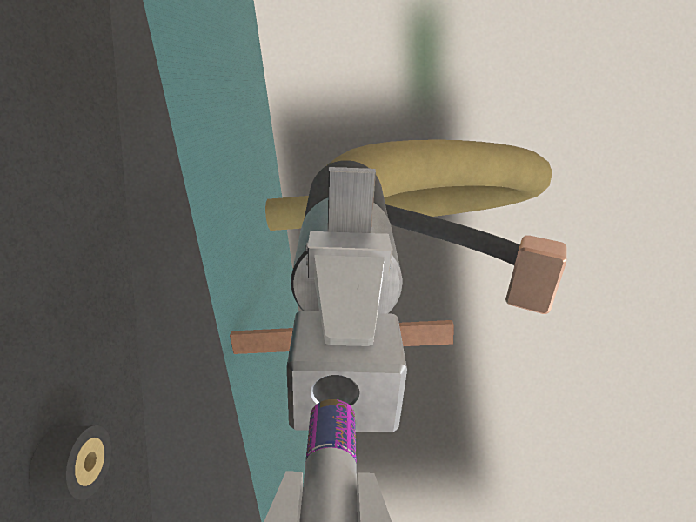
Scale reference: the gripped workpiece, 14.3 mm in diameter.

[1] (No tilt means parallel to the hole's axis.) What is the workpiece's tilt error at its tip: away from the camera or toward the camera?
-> The tip is off by 3.9° away from the camera.

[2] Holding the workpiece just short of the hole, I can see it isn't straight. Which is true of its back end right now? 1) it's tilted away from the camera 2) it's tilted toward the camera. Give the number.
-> 2

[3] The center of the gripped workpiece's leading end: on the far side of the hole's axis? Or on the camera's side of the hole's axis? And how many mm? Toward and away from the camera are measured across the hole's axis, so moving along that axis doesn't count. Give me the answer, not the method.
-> camera's side, 11.8 mm

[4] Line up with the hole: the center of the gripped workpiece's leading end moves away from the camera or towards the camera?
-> away

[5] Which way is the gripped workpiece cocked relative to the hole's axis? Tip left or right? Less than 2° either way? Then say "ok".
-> ok

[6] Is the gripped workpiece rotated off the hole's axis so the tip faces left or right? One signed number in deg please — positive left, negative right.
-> -0.3
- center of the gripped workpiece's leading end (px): [332, 415]
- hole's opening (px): [335, 392]
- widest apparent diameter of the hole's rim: 45 px
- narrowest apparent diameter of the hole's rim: 32 px
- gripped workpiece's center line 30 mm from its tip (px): [329, 504]
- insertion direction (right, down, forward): [0.00, -0.49, 0.87]
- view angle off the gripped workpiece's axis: 45.6°
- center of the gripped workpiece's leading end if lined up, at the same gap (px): [333, 439]
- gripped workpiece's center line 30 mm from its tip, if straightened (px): [329, 509]
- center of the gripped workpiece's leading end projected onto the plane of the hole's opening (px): [334, 369]
